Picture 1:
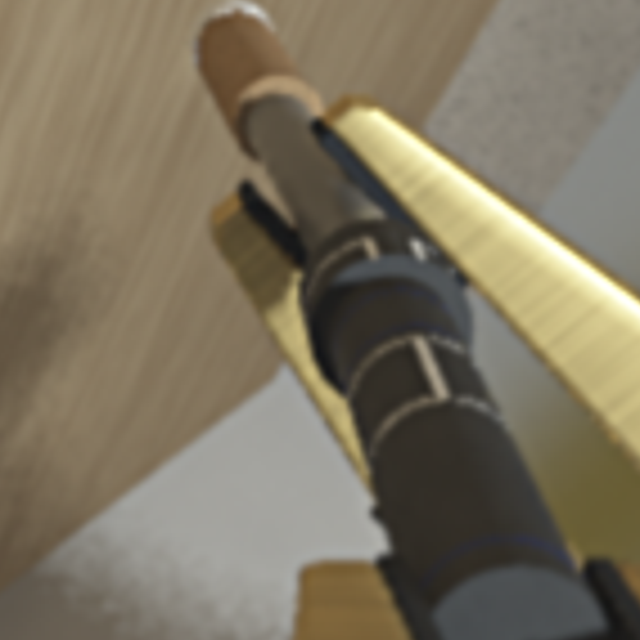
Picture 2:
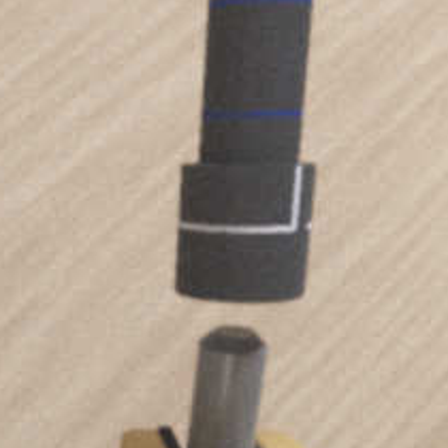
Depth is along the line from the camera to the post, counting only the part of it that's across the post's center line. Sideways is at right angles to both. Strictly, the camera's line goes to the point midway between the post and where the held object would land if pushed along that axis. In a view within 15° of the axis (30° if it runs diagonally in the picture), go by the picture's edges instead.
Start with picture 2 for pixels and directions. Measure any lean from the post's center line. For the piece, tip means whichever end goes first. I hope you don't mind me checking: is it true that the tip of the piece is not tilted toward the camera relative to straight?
No
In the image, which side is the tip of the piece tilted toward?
Right
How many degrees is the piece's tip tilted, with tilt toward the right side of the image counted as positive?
3°
